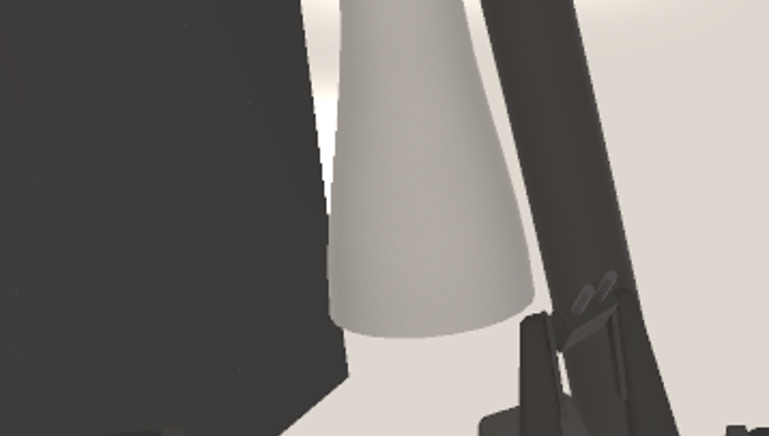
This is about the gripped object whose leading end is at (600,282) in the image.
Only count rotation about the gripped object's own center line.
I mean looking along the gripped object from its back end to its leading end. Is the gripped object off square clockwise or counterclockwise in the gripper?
clockwise
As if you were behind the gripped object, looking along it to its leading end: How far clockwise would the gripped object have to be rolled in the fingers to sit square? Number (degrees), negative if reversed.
-15.2
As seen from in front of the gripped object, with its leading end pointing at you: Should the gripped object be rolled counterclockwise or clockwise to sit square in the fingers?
clockwise
